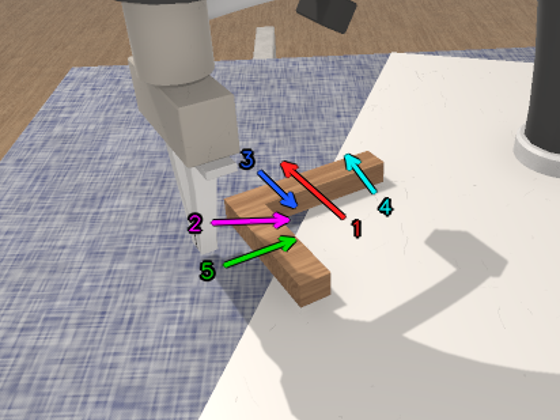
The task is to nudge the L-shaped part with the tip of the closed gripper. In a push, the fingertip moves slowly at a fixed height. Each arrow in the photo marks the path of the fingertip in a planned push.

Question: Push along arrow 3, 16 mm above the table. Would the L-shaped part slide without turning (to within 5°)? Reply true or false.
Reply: true
